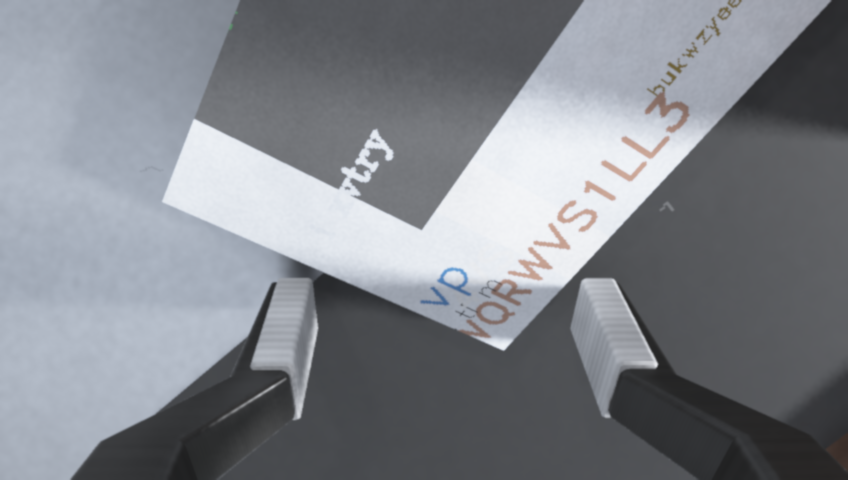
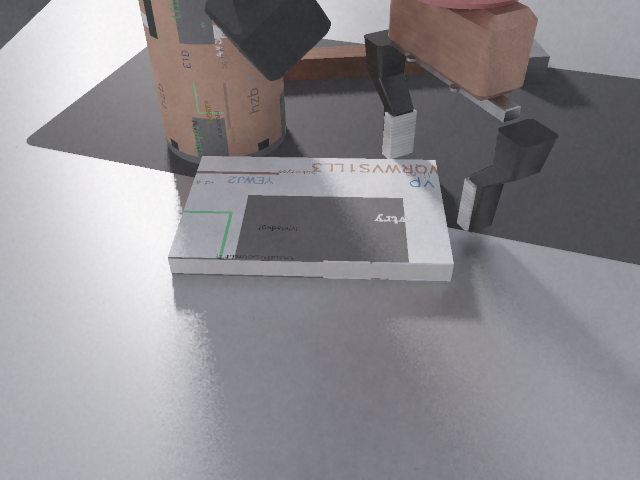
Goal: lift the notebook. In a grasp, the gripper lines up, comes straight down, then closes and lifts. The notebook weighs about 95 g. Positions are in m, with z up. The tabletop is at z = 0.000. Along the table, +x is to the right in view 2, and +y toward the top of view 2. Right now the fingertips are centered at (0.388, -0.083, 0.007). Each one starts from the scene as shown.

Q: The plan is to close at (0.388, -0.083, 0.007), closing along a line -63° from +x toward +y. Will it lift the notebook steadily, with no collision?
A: No

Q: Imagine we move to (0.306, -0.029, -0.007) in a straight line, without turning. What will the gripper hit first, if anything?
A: The notebook

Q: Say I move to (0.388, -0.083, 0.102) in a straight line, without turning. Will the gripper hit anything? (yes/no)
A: no

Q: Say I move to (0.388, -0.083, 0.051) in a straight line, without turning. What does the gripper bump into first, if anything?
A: Nothing
